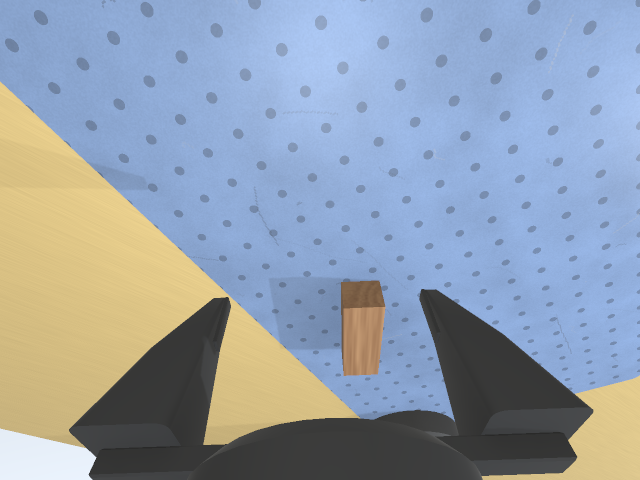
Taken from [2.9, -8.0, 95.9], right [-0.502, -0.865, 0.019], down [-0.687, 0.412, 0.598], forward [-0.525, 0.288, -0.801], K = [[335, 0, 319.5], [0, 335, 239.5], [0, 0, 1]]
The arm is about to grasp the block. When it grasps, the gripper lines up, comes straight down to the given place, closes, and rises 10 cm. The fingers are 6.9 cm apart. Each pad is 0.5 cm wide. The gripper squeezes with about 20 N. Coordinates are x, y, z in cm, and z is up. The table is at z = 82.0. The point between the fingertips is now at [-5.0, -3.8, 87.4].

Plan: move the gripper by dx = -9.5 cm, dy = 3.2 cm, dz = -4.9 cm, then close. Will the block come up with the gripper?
Yes.
